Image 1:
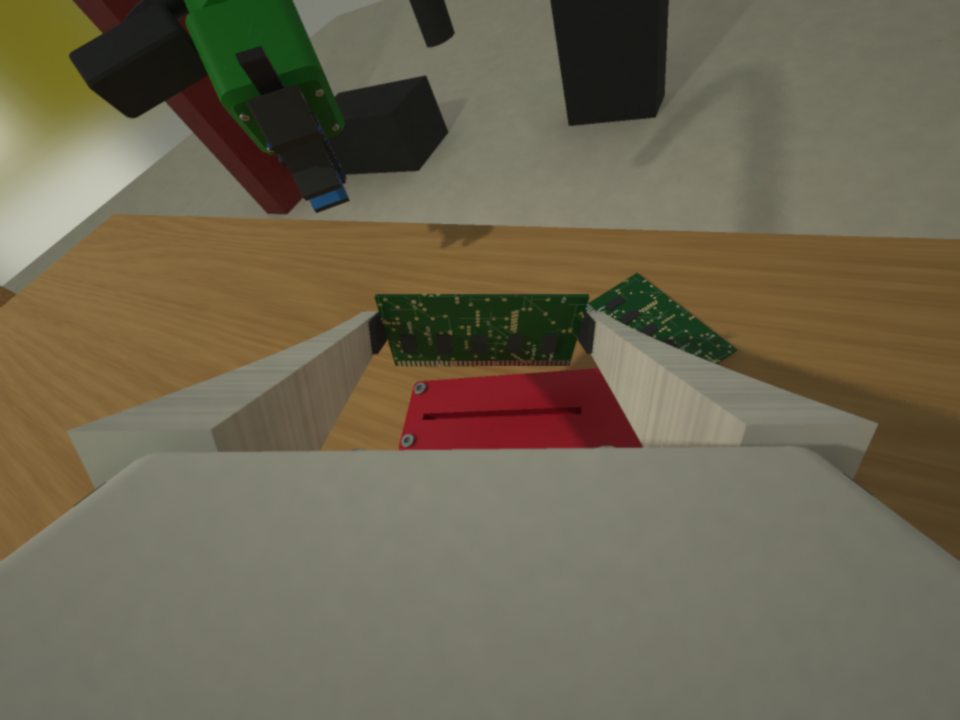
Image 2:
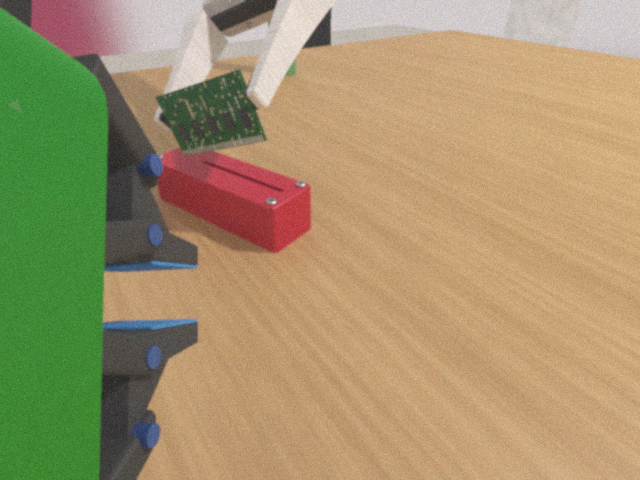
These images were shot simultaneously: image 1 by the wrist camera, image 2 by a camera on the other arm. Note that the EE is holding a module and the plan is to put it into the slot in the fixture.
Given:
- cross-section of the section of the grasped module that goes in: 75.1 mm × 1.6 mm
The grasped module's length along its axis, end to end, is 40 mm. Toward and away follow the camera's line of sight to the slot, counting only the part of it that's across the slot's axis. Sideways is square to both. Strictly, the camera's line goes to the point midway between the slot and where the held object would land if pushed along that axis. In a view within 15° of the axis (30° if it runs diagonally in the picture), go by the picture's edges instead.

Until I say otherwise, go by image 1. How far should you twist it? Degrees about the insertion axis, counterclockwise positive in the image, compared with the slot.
-8
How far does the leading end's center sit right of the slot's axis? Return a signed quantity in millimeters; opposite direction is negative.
7
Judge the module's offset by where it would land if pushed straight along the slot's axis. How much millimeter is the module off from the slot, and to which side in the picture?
7 mm to the right
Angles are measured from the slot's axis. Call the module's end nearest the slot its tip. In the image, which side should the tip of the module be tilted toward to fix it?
Right
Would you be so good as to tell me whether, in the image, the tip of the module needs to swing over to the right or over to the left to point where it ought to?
It needs to swing 18° over to the right.
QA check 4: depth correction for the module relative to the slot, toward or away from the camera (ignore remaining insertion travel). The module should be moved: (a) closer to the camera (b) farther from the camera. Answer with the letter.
a
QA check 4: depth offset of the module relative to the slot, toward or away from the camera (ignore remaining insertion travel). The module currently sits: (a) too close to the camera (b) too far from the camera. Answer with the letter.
b
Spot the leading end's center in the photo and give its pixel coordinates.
x=483, y=365
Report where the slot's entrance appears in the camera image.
x=496, y=413
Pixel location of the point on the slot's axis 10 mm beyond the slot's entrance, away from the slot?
x=490, y=404
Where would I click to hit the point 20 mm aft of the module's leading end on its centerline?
x=482, y=334
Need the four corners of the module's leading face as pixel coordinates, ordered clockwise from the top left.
x=399, y=363, x=565, y=363, x=565, y=366, x=399, y=366
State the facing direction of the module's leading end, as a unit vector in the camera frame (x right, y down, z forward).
[-0.02, 0.61, 0.79]
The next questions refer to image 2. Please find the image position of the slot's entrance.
x=240, y=175
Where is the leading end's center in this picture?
x=222, y=148
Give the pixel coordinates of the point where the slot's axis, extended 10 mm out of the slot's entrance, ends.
x=238, y=161
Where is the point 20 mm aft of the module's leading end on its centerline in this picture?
x=209, y=118
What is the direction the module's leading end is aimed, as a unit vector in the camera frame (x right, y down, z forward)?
[0.31, 0.83, 0.46]
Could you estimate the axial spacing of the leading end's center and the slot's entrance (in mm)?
23
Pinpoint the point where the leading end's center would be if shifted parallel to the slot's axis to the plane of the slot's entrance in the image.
x=227, y=181
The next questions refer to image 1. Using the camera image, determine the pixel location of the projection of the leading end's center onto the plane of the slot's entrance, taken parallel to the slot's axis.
x=498, y=390
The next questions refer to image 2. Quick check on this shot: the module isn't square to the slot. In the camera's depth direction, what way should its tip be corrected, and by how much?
Away from the camera, 11°
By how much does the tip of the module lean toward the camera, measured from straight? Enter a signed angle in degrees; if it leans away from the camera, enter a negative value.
11°
